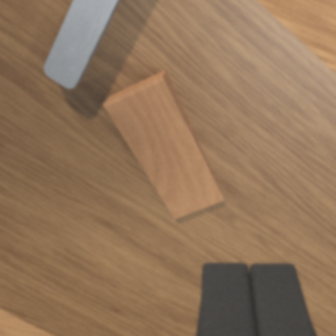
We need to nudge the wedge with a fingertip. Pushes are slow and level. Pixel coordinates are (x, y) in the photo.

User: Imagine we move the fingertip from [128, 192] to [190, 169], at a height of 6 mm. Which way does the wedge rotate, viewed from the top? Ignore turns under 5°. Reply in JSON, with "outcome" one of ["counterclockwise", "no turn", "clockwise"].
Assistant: {"outcome": "counterclockwise"}
